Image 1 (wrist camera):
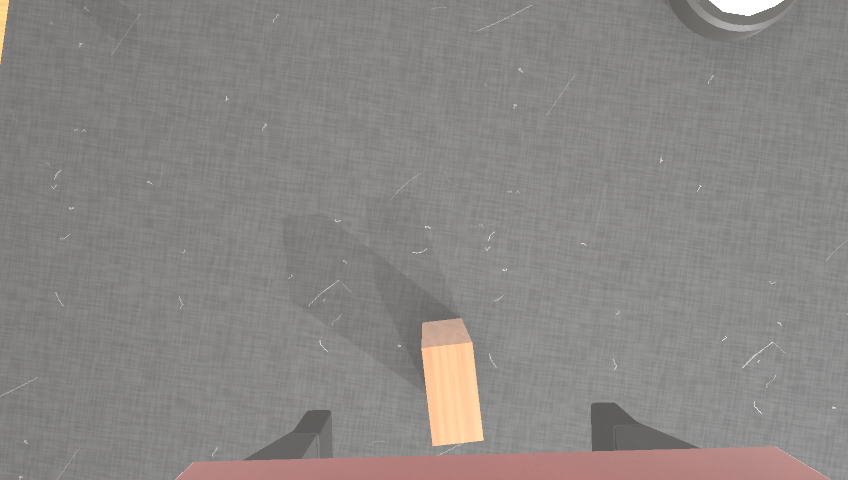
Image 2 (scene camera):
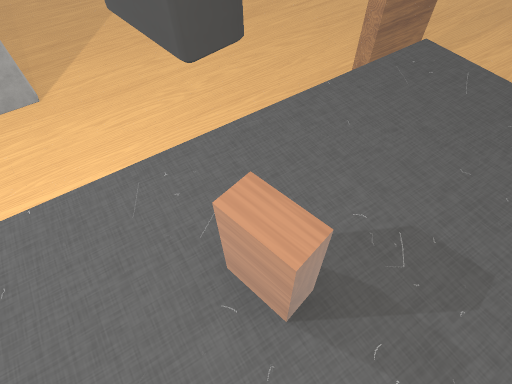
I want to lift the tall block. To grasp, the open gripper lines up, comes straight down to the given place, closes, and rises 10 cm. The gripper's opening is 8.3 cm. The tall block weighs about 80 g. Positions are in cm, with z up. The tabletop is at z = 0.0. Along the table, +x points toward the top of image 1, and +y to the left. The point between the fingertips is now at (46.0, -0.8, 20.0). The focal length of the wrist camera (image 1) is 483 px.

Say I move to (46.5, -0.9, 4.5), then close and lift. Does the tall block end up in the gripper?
Yes

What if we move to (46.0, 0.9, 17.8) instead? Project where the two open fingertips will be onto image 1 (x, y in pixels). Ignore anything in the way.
(298, 413) and (525, 407)

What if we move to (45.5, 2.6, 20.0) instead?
(226, 452) and (484, 445)
